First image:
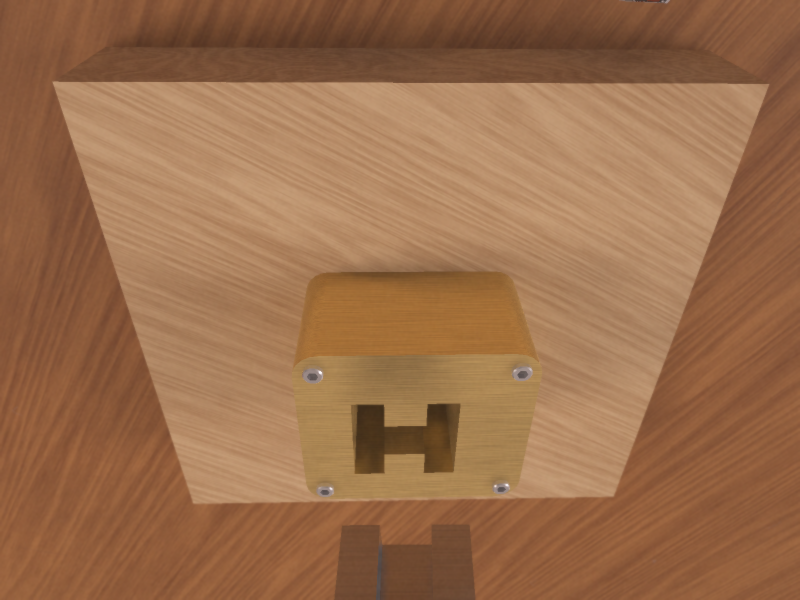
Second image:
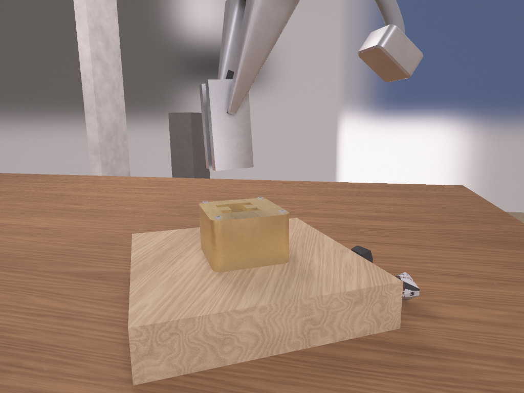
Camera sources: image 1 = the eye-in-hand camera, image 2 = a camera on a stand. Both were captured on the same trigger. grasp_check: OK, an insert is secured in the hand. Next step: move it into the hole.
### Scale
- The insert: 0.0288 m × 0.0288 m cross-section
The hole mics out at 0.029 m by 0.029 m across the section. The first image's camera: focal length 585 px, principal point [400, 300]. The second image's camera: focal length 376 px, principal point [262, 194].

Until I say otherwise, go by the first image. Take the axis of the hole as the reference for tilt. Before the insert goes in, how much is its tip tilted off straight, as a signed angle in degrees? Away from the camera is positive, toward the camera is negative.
-2°
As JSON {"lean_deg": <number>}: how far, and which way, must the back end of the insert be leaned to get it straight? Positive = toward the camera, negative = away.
{"lean_deg": 2}
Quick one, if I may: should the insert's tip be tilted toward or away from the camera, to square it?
Away
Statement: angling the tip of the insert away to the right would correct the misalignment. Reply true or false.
false
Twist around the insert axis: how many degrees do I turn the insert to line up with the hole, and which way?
3°, clockwise
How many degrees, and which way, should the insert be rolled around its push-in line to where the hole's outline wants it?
3° clockwise.
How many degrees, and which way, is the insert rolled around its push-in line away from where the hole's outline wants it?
3° counterclockwise.
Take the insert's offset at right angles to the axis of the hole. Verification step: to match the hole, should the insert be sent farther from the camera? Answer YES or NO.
NO
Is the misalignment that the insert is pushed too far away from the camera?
Yes
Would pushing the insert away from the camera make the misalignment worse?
Yes
